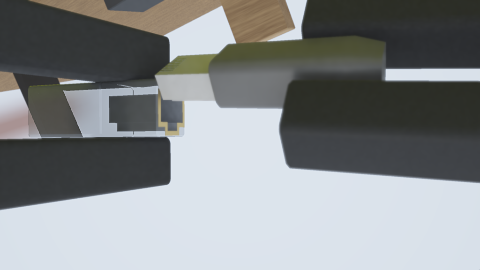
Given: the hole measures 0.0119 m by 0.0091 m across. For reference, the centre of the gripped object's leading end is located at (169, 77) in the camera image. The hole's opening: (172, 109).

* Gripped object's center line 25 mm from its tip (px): (262, 74)
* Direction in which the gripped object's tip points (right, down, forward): [-0.91, -0.04, 0.40]
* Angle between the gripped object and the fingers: 6°
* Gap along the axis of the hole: 0.8 mm
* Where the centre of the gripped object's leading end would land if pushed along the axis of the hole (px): (167, 77)
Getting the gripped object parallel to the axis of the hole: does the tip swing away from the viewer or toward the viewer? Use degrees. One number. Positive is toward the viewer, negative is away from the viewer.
6
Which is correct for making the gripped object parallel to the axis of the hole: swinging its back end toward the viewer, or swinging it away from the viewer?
Away
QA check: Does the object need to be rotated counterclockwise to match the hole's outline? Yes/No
No
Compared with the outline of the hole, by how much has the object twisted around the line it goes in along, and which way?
Anticlockwise, 34°.
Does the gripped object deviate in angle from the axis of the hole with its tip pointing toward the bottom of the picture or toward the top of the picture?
Up
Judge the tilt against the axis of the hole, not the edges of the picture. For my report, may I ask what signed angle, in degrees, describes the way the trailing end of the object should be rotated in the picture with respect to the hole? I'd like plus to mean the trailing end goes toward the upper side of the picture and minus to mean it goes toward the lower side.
+2°
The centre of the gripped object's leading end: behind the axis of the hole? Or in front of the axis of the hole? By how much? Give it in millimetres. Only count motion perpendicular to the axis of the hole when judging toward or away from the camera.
1.5 mm in front
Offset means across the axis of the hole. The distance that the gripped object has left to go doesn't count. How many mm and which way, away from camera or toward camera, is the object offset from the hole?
1.5 mm toward the camera.
